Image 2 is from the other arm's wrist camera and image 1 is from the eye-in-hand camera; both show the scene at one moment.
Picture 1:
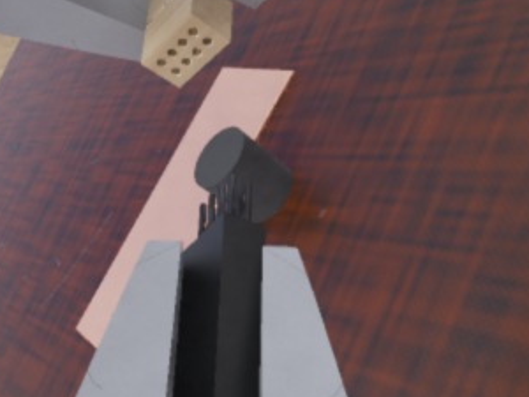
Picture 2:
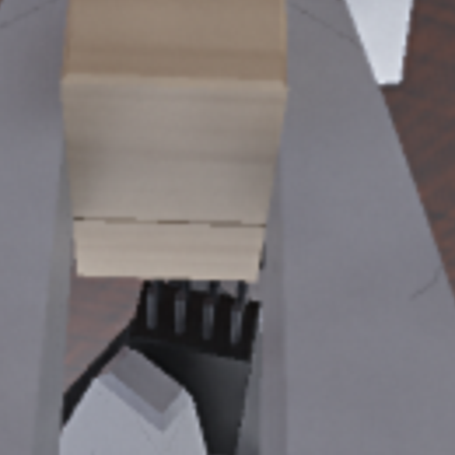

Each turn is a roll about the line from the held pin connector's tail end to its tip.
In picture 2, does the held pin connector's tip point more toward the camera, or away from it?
Toward
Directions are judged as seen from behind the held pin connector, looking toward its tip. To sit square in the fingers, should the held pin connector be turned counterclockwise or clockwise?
Counterclockwise
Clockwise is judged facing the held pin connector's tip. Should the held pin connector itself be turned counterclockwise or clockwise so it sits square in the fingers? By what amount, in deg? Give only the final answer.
Clockwise, 28.2 degrees
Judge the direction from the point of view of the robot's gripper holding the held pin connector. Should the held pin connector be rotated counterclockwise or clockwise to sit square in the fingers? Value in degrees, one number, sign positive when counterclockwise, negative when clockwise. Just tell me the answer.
+28.2
